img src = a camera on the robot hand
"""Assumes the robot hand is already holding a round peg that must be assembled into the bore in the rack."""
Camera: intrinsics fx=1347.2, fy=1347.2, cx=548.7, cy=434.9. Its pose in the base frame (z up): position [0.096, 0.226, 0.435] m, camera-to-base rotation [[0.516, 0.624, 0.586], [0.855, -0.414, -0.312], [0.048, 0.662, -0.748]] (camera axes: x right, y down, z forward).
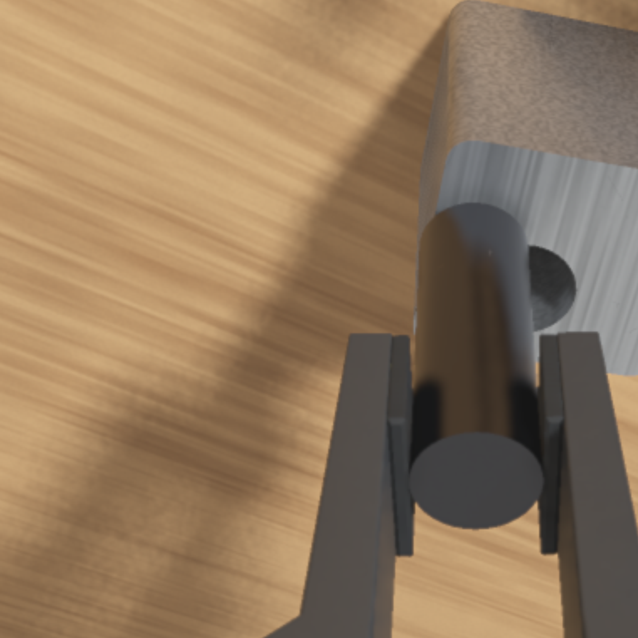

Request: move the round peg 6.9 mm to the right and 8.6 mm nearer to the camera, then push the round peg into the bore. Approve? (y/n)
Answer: No. That move goes the wrong way. Shift the round peg 6.9 mm to the right and 8.6 mm further from the camera. Then push it straight in.
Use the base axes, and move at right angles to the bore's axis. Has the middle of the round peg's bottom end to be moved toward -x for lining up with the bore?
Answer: No
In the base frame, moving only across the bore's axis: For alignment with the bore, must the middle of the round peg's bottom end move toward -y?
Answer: No
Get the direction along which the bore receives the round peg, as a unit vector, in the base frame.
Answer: [0.00, 0.00, -1.00]
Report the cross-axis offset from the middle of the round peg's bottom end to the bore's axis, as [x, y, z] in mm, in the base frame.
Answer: [10.9, 1.5, 0.0]
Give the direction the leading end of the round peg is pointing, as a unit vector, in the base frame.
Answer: [0.00, 0.00, -1.00]
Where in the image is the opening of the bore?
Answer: (522, 290)
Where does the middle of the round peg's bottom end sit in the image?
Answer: (473, 249)
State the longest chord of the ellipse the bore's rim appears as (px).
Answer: 108
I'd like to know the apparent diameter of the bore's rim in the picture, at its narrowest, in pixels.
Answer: 88
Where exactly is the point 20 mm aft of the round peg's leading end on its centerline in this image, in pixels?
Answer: (474, 333)
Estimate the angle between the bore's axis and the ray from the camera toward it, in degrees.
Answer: 35.4
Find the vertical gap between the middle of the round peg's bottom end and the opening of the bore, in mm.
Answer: 1.7
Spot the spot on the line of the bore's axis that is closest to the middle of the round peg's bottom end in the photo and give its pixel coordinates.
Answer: (523, 296)
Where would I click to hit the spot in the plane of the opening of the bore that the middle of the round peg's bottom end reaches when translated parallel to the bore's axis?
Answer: (473, 242)
